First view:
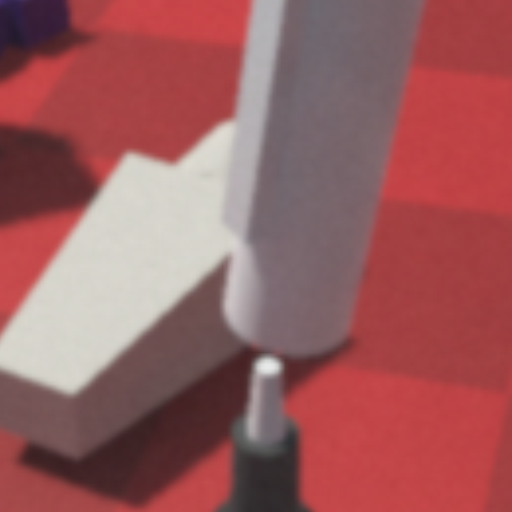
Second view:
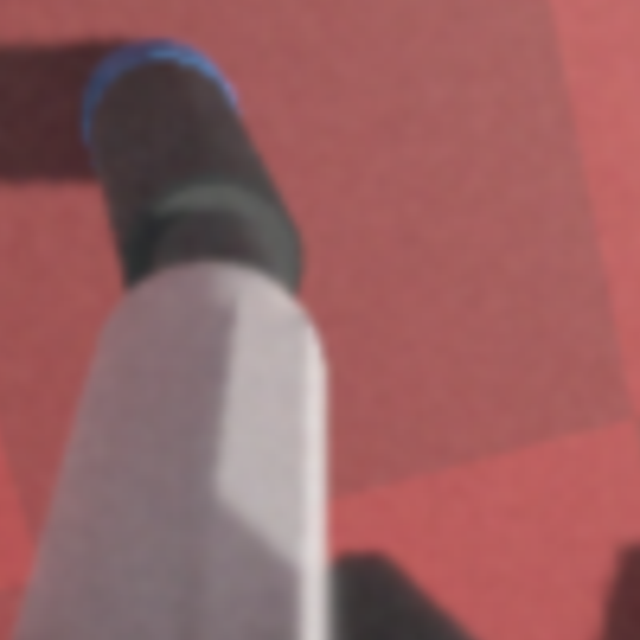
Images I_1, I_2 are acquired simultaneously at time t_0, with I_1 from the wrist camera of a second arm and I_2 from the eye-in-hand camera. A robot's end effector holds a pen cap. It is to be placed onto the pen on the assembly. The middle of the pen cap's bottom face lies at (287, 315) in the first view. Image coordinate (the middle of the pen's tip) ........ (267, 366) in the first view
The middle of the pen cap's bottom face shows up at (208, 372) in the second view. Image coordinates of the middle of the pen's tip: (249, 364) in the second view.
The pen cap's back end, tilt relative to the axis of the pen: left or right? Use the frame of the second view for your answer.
left
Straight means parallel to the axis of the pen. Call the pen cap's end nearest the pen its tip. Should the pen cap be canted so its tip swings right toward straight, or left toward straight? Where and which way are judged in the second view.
Left
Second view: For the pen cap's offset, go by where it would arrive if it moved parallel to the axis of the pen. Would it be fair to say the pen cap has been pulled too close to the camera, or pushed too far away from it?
pulled
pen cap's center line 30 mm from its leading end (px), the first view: (344, 21)
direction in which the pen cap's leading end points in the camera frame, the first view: [-0.11, 0.71, 0.69]
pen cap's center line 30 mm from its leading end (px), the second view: (176, 602)
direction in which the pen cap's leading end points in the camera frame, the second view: [0.00, -0.33, 0.94]
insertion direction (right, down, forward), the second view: [-0.13, -0.32, 0.94]
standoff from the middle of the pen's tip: 8.5 mm
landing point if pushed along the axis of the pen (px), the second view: (194, 325)
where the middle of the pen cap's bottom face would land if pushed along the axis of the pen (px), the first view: (285, 388)
